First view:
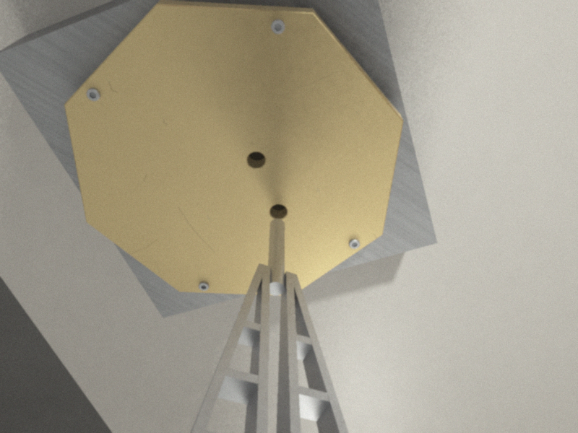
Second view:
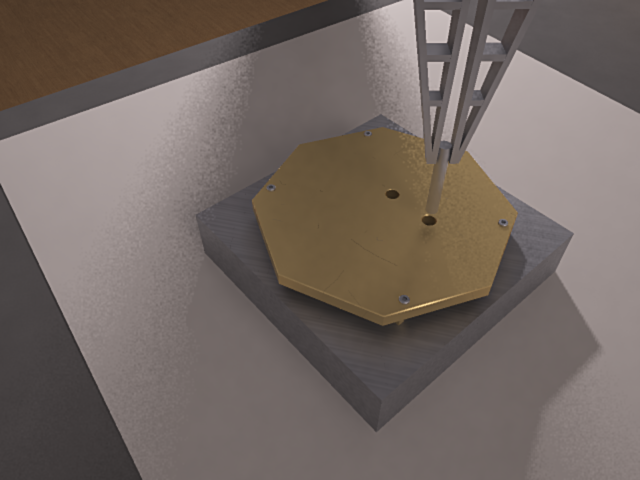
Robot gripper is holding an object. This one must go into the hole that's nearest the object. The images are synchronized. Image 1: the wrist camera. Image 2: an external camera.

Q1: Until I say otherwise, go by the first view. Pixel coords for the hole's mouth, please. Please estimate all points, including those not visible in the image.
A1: (278, 212)
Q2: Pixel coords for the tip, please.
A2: (277, 224)
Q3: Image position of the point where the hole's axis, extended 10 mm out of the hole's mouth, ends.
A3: (278, 226)
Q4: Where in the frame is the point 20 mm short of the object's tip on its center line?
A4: (276, 257)
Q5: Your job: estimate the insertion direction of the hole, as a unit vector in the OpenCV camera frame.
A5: [0.00, -0.54, 0.84]
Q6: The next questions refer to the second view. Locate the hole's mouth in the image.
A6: (429, 220)
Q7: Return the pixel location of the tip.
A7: (431, 209)
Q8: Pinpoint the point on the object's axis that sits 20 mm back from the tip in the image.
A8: (438, 175)
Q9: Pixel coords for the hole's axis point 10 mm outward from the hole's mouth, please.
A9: (432, 204)
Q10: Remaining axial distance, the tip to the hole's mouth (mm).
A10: 7.5 mm
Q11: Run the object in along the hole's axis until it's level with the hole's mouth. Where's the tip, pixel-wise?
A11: (429, 221)
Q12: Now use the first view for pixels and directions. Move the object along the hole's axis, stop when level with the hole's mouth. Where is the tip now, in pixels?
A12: (277, 213)
